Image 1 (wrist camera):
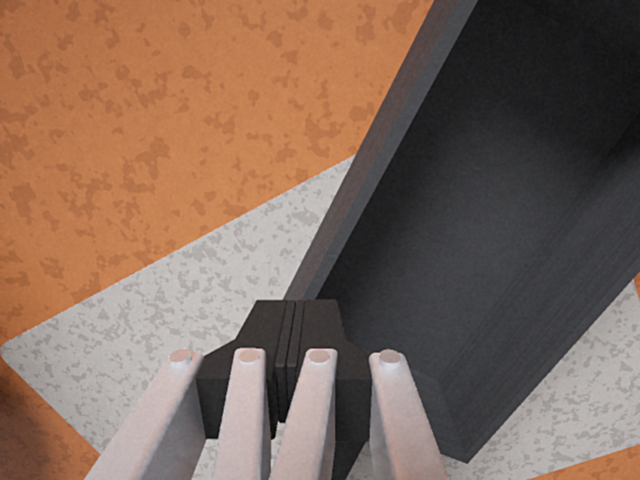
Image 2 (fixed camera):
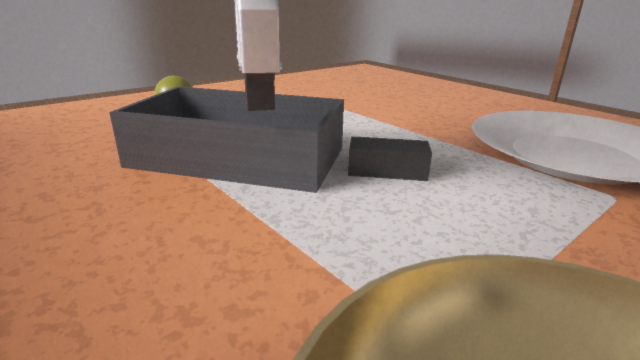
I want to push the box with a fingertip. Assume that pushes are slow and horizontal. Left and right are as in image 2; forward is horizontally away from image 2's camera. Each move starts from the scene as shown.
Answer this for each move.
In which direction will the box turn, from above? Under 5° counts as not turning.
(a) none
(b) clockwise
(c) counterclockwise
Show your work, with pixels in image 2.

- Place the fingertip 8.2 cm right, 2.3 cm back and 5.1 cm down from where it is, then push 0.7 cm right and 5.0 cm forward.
Center of mass: (388, 158)
Path: (381, 191) to (380, 162)
Looking along the push, its line passes 0.6 cm left of the center of mass.
Pushing on the left turns it clockwise.
Answer: b

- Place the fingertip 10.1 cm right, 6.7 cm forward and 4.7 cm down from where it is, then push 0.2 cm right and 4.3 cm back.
Center of mass: (388, 158)
Path: (389, 140) to (400, 159)
Looking along the push, its line passes 0.8 cm left of the center of mass.
Pushing on the left turns it clockwise.
Answer: b
